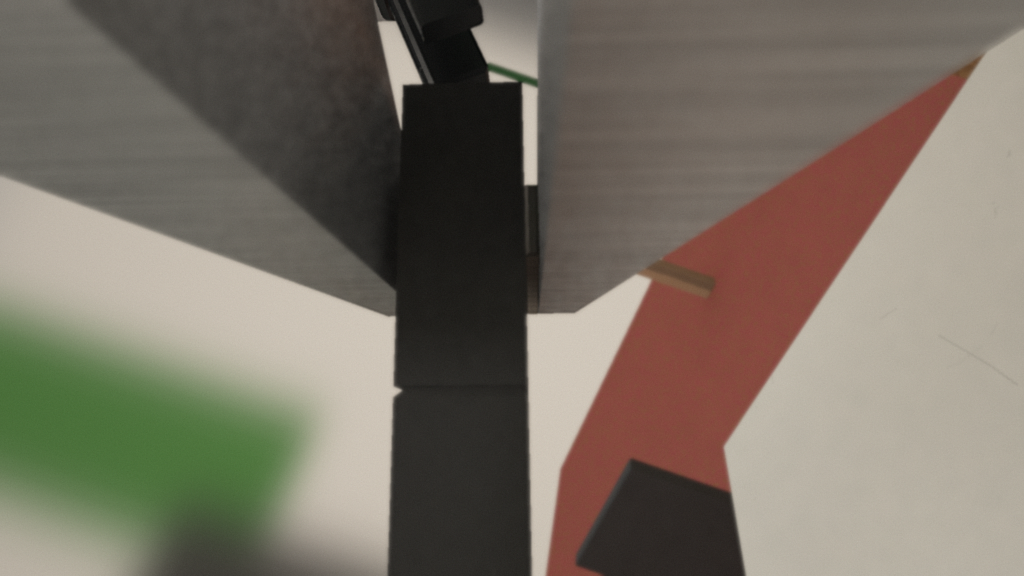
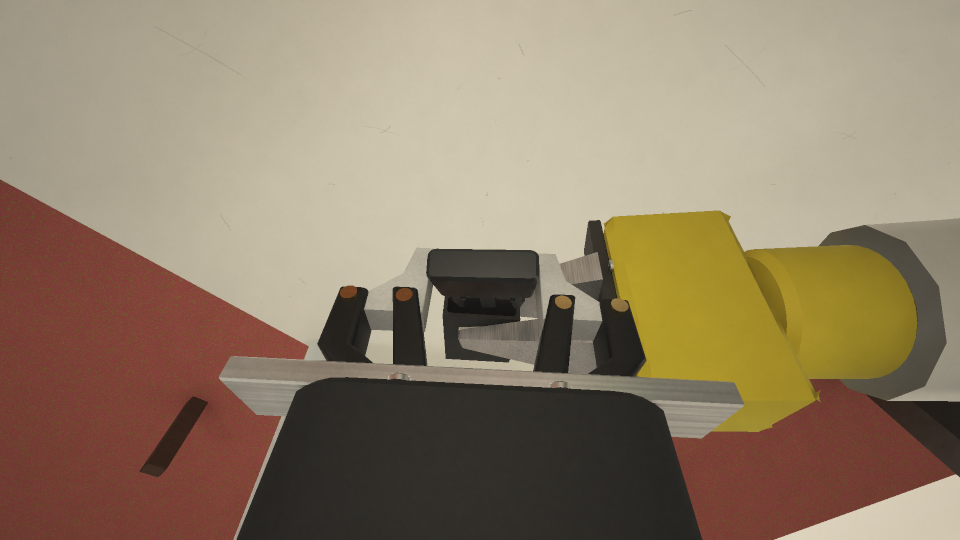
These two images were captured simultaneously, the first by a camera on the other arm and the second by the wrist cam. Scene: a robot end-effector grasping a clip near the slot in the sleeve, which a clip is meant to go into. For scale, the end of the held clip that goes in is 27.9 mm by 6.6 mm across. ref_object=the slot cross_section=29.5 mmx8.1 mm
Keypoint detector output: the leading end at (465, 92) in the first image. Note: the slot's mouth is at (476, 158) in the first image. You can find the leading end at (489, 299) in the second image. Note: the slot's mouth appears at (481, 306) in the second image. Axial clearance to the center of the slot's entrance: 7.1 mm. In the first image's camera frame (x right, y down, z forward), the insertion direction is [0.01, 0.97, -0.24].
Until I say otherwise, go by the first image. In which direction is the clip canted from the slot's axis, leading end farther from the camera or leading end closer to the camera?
Closer
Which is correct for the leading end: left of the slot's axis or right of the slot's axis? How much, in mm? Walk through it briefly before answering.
Leading end at (465, 92), slot at (476, 158)
Gap along the axis ≈ 7.1 mm
Pushed straight in, it lands at (465, 148)
Its miss has a component of 11.1 px left
Scale that way ≈ 8.52 px/mm
Offset = 11.1 / 8.52 = 1.3 mm
Final answer: Left, 1.3 mm
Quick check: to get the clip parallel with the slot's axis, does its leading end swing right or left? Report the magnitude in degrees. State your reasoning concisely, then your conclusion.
Leading end at (465, 92)
10 mm back along its center line: (437, 30)
If it were straight, that would be at (465, 19)
The difference has a component of 29.0 px left
At about 8.2 px/mm, that's 29.0 / 8.2 = 3.5 mm
Its tail end leans asin(3.5 / 10) = 20° that way, so its leading end points right
Final answer: Left, 20 degrees
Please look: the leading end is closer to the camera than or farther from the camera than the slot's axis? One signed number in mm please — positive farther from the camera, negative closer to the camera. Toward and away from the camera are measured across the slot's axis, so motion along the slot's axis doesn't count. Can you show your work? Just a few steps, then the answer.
The first image: leading end at (465, 92), slot at (476, 158)
The second image: leading end at (489, 299), slot at (481, 306)
Let g be the gap along the axis, d the offset away from the first image's camera, and s the offset to the right in the first image
s ≈ -1.3 mm
In the first image it looks 7.6 mm out along the axis: 0.9 g - 0.43 d = 7.6
In the second image it looks 2.9 mm across the axis (right is positive): -0.99 d - 0.13 s = 2.9
Solving: g = 7.1 mm, d = -2.8 mm
Final answer: -2.8
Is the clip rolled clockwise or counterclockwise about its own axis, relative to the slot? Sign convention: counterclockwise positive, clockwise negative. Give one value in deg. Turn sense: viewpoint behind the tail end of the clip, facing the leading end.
0
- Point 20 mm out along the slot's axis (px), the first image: (476, 13)
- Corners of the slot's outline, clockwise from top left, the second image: (448, 296), (516, 300), (516, 316), (446, 312)
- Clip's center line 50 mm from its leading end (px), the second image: (482, 264)
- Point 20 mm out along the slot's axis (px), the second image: (484, 279)
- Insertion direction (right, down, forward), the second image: [-0.04, 0.60, 0.80]
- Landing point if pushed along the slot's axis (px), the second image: (488, 308)
